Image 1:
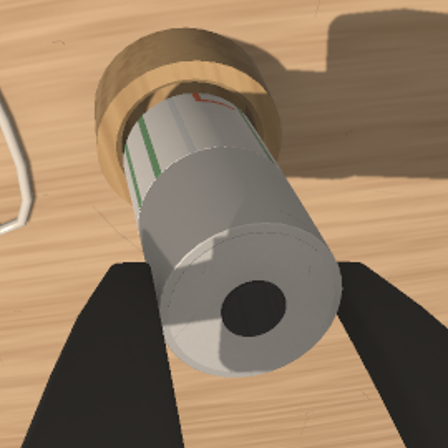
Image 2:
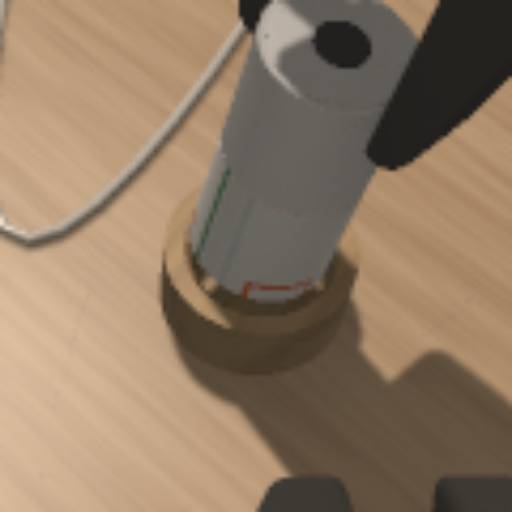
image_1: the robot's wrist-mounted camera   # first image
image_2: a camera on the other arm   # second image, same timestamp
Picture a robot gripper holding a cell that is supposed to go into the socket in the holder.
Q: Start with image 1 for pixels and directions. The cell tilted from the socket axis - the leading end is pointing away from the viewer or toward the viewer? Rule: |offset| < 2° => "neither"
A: Away

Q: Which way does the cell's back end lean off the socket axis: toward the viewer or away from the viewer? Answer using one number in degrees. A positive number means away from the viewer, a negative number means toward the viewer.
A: -8

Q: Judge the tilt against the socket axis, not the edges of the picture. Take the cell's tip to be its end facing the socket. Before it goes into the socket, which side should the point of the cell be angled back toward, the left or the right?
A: It should be angled back toward the right.

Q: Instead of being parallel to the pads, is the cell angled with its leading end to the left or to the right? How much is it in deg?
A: Left, 2°

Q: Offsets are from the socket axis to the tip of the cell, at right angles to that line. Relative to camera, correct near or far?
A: Near

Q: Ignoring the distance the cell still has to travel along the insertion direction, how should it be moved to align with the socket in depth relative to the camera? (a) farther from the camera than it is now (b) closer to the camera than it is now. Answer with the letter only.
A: b
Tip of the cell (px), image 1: [191, 156]
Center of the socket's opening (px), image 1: [190, 145]
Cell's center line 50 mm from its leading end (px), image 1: [238, 271]
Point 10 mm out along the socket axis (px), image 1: [196, 168]
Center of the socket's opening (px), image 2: [261, 249]
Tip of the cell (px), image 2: [259, 242]
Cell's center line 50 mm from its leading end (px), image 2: [324, 87]
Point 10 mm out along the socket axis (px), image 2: [267, 224]
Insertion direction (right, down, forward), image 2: [0.00, 0.39, 0.92]
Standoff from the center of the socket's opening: 3.5 mm
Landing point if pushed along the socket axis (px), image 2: [257, 251]
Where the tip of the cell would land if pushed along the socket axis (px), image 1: [189, 148]

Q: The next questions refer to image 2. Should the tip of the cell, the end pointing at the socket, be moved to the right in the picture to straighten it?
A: Yes
